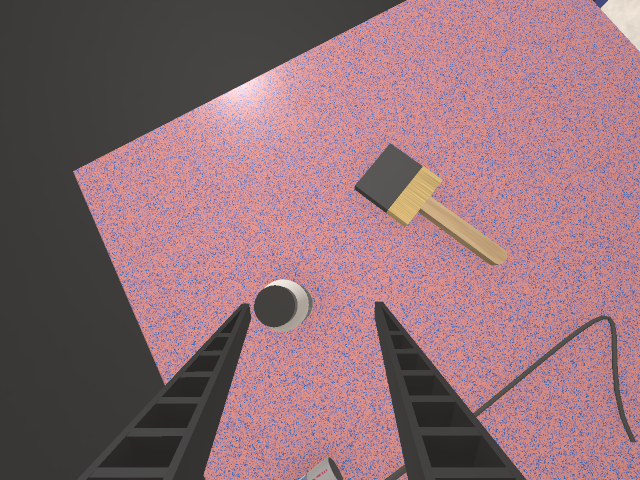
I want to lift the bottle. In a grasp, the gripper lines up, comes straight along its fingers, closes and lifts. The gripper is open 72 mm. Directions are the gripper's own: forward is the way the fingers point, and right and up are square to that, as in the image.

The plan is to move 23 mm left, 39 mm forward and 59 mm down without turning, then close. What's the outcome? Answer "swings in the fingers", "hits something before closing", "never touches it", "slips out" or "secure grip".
never touches it

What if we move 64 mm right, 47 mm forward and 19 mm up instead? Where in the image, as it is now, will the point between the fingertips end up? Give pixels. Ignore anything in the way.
(406, 243)

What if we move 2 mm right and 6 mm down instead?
(315, 319)

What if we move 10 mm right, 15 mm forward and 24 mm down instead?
(330, 326)

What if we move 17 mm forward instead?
(313, 293)

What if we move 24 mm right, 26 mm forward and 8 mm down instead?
(350, 295)

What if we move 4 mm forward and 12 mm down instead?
(312, 321)

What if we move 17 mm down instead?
(313, 333)

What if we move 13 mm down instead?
(313, 327)
